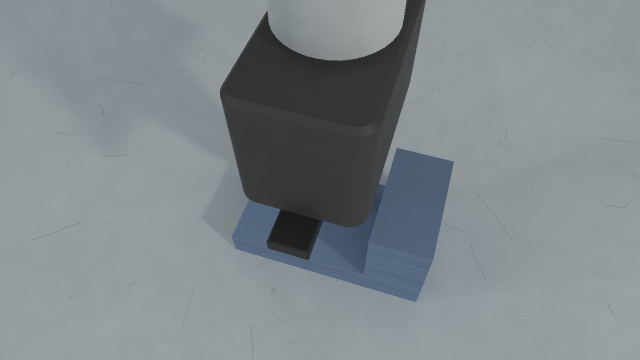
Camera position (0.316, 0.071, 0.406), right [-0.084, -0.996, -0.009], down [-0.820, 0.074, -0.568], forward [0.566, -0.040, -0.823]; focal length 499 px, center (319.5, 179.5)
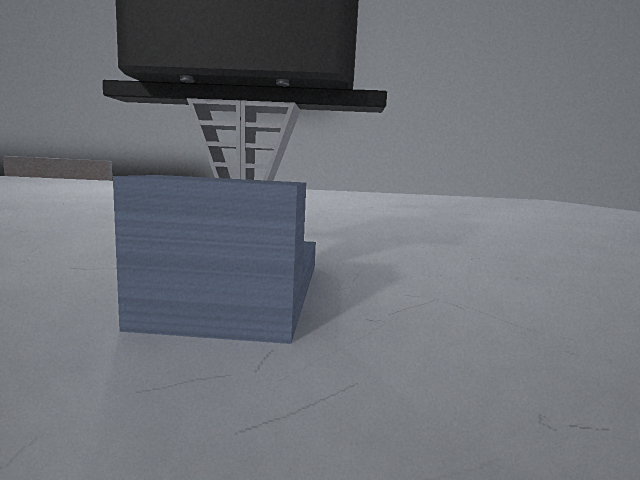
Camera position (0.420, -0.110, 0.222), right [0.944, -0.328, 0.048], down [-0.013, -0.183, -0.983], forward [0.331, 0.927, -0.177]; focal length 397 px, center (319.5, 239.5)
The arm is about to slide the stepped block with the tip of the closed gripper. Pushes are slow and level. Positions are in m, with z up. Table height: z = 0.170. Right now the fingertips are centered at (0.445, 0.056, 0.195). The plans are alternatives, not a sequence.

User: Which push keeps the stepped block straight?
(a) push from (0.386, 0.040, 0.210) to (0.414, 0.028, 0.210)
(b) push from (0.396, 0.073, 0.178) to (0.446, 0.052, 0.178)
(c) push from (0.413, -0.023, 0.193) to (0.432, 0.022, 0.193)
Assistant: (c)

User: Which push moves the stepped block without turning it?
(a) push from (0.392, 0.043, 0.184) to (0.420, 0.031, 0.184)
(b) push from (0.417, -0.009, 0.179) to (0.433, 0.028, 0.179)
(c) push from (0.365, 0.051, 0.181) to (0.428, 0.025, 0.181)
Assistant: (b)

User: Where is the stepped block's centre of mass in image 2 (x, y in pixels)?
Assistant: (235, 259)
